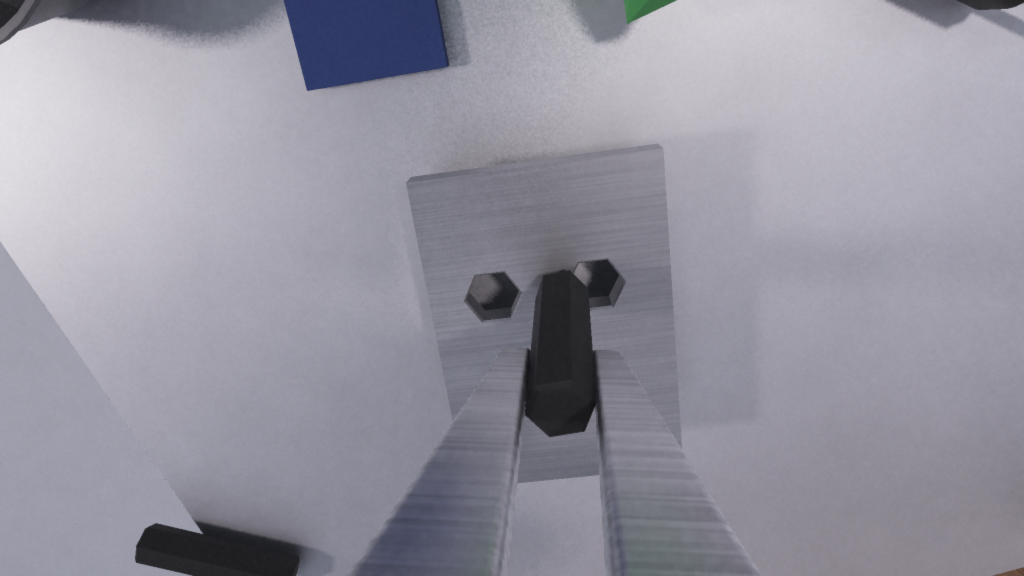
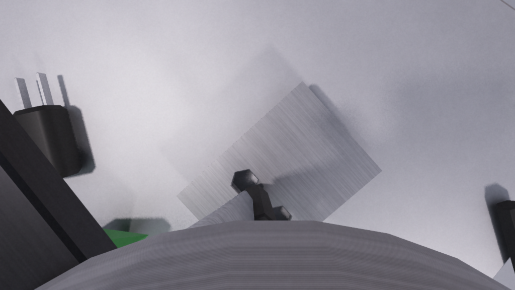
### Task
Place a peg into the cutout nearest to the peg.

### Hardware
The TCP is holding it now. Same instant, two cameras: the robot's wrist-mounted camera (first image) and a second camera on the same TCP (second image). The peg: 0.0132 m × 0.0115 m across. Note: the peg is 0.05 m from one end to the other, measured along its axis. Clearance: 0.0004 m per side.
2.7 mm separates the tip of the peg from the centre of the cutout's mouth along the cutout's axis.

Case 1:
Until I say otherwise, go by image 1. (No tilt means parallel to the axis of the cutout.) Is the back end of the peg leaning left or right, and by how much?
Left, 3°
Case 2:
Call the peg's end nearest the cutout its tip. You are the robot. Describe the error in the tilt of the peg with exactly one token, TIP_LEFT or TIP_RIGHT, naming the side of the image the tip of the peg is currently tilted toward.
TIP_RIGHT
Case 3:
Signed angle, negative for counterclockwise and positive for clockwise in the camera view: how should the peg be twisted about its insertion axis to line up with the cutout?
6°
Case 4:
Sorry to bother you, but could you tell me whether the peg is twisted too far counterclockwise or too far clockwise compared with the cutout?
Counterclockwise
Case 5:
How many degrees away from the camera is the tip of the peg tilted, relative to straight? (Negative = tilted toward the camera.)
-4°
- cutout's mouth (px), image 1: (595, 285)
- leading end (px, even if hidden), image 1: (561, 292)
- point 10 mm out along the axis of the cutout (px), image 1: (599, 300)
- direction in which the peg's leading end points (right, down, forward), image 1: [0.07, -0.42, 0.90]
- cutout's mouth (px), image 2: (244, 182)
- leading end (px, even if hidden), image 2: (255, 196)
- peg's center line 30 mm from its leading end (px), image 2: (258, 214)
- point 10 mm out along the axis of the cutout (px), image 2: (243, 187)
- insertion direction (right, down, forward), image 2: [0.04, -0.10, 0.99]
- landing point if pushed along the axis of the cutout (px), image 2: (255, 195)
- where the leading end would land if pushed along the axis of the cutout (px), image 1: (561, 288)
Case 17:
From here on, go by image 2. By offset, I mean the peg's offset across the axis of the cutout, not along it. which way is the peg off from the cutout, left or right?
right
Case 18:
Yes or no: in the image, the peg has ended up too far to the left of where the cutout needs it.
No
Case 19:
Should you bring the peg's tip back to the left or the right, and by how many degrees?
The right, 5°
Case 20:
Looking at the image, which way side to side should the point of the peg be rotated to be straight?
Right
